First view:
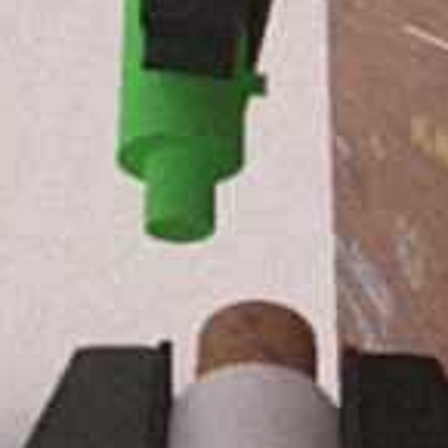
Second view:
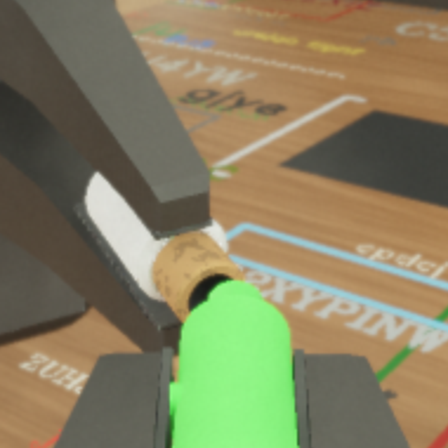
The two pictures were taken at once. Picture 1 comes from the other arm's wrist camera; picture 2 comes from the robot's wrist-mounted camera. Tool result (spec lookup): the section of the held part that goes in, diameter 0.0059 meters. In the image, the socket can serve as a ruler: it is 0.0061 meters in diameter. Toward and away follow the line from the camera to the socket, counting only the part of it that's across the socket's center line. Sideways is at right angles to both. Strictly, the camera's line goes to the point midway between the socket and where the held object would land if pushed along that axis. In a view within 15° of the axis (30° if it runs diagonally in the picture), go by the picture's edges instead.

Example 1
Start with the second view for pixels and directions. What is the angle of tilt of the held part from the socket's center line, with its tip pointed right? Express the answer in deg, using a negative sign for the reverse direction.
22

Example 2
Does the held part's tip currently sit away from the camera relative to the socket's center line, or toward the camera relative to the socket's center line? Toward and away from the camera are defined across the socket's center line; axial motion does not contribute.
Toward

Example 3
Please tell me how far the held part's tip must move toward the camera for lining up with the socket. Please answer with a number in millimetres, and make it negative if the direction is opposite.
-6.8

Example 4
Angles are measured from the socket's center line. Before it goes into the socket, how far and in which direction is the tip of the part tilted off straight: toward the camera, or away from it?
16° away from the camera

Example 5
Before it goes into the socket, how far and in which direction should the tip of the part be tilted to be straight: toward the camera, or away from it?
16° toward the camera

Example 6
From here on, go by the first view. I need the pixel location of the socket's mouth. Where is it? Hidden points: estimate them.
(257,340)

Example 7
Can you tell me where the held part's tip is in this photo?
(179,230)

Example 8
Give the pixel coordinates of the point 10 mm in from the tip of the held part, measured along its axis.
(182,121)

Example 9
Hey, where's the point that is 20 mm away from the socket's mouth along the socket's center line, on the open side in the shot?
(261,178)

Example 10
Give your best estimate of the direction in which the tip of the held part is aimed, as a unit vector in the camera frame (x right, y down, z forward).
[0.01, 0.88, -0.48]

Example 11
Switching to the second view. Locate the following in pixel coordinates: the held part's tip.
(235,303)

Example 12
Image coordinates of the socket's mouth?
(212,296)

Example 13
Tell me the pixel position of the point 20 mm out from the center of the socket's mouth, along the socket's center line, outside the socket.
(297,404)

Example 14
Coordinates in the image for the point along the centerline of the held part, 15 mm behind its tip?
(235,397)

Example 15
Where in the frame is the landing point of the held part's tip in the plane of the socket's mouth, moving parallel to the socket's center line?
(195,254)

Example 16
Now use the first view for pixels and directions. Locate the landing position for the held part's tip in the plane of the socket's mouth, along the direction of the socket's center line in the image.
(170,317)

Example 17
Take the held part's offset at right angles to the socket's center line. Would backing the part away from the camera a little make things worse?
No

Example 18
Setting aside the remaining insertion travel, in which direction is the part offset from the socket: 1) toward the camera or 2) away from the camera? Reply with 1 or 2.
1
